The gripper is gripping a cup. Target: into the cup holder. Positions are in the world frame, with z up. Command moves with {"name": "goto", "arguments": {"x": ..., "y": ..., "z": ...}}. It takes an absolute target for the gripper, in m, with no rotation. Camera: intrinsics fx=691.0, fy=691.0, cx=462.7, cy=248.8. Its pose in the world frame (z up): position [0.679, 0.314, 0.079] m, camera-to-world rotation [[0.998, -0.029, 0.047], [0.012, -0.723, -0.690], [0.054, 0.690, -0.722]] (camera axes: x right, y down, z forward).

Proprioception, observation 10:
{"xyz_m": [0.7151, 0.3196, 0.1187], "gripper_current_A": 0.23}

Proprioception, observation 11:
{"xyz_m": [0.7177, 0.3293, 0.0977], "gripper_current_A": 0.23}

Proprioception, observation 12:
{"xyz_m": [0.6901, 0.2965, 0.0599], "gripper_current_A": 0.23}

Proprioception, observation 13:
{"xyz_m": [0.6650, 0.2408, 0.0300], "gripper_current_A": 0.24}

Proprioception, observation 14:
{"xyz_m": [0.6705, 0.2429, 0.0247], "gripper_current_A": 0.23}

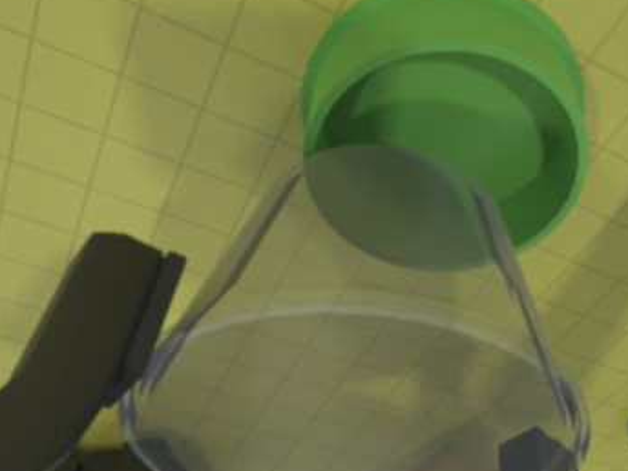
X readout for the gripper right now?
0.6705

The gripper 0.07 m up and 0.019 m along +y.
{"name": "goto", "arguments": {"x": 0.6705, "y": 0.2619, "z": 0.0947}}

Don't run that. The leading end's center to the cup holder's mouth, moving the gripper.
{"name": "goto", "arguments": {"x": 0.6804, "y": 0.2508, "z": 0.0186}}
